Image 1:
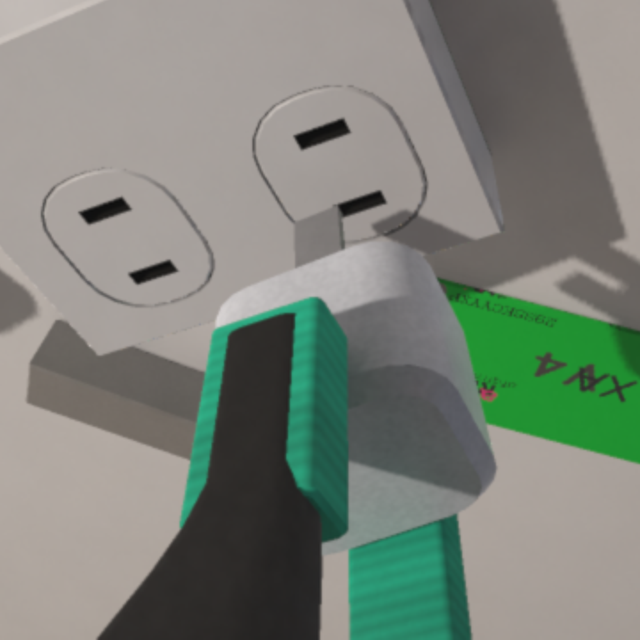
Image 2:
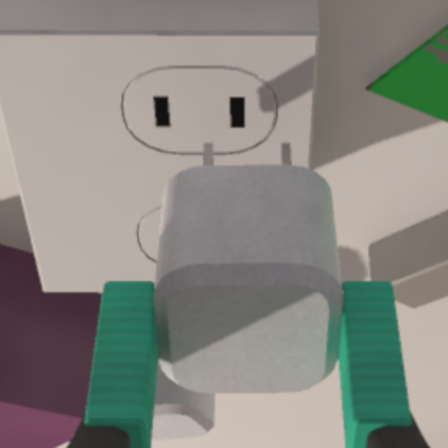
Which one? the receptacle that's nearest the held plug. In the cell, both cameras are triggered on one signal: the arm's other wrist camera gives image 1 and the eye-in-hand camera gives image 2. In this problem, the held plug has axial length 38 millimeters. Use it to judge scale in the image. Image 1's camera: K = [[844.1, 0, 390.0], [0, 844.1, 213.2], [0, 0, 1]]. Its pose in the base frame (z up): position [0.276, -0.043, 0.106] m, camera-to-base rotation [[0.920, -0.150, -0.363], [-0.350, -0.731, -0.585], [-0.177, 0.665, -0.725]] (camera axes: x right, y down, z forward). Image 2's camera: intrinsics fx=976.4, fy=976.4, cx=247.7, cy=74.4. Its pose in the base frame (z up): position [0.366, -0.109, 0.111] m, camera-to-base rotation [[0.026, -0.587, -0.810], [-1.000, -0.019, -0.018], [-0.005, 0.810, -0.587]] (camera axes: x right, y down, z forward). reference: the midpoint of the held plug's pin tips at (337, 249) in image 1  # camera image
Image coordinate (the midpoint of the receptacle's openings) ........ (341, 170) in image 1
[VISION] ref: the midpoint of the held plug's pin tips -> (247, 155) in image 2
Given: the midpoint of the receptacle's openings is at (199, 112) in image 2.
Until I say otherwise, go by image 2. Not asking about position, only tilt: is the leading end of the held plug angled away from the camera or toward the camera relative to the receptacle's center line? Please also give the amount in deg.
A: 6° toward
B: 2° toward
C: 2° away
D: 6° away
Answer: D

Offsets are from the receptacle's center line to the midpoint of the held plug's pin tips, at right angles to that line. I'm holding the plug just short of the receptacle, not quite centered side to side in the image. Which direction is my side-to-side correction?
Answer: Leftward.

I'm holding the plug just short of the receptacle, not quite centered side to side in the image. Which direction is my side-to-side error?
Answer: Rightward.

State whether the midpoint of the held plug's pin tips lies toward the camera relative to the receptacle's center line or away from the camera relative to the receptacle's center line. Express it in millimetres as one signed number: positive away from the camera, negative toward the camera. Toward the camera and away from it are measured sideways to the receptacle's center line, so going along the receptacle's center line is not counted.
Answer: 3.6

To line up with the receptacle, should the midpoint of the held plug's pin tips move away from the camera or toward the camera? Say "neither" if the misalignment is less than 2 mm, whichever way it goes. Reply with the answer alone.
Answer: Toward
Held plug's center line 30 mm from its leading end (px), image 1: (351, 421)
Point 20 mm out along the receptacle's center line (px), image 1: (335, 267)
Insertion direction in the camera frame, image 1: [-0.01, -0.62, 0.79]
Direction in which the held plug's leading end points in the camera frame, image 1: [-0.10, -0.59, 0.80]
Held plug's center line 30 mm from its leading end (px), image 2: (248, 296)
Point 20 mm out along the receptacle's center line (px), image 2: (194, 204)
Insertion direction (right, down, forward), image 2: [0.01, -0.68, 0.74]
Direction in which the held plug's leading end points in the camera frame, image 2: [-0.01, -0.60, 0.80]
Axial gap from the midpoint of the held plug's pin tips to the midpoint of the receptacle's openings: 6.2 mm
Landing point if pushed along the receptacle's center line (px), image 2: (247, 128)
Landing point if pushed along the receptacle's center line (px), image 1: (339, 221)
